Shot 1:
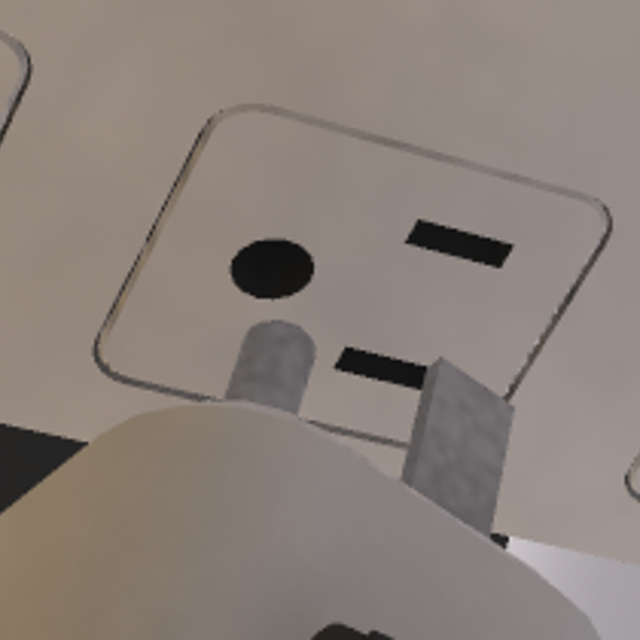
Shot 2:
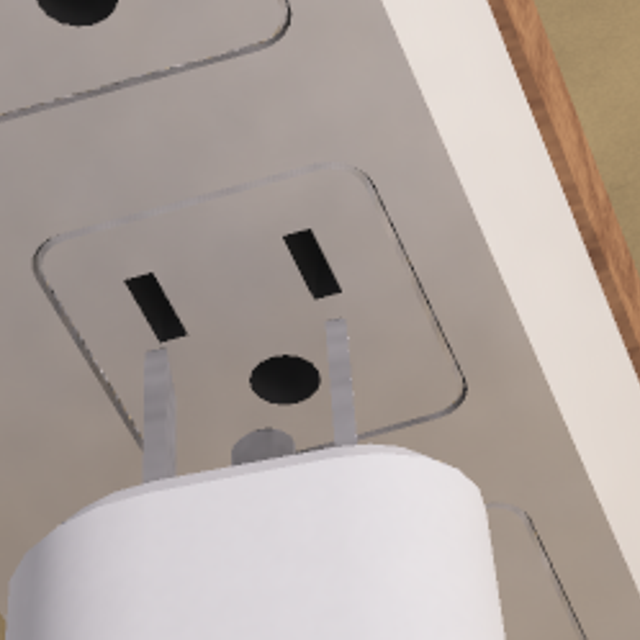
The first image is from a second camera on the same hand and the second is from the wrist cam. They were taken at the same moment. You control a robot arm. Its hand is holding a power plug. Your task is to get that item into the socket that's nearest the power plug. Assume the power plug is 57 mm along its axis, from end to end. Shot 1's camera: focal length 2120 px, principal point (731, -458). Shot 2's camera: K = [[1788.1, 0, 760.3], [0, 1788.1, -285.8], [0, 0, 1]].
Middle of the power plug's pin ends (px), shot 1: (351, 387)
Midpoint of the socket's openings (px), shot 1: (353, 290)
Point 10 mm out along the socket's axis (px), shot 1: (349, 409)
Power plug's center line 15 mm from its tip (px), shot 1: (295, 593)
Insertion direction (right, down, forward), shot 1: [-0.13, -0.46, 0.88]
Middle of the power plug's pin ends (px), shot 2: (256, 398)
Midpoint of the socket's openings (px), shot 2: (258, 330)
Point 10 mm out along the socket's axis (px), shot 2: (242, 432)
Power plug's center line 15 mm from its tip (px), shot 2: (264, 585)
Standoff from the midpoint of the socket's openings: 0.0074 m
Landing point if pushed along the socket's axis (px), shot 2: (267, 324)
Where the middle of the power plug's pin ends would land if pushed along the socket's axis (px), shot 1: (354, 300)
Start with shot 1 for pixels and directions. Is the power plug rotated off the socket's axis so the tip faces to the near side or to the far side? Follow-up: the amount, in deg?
Near side, 1 degree
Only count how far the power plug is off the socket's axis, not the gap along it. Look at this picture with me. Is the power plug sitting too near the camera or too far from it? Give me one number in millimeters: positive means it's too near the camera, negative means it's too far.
-1.0 mm
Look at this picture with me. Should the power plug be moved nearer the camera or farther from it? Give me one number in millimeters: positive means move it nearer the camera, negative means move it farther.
+1.0 mm
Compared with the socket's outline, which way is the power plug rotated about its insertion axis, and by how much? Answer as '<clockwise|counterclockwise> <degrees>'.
clockwise 16
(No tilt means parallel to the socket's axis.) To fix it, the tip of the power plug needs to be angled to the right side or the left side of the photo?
It needs to be angled to the left side.
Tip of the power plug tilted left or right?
Right
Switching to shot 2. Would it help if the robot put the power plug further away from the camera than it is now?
Yes
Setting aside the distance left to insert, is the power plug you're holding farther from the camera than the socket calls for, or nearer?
Nearer
